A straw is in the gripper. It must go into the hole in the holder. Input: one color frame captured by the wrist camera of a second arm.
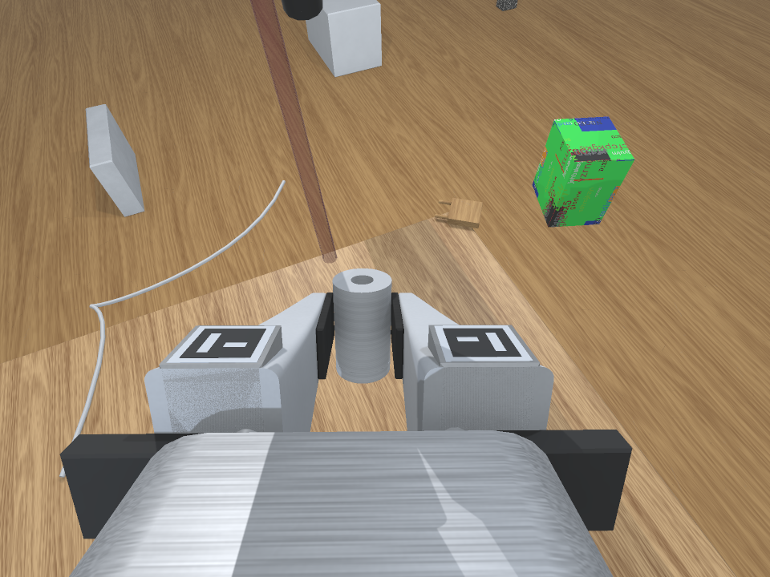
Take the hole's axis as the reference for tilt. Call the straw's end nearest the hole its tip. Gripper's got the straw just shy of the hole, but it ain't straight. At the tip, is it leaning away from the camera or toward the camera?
Away
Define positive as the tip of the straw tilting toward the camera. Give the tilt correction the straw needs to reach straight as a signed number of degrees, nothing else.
23
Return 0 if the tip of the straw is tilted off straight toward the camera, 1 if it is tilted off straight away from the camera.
1
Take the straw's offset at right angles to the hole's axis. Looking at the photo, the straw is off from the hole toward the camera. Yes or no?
No
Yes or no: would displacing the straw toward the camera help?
Yes
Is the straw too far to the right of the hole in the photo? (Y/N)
N
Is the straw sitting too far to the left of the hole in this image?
Yes
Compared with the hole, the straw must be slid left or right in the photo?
Right
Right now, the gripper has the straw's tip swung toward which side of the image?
Right
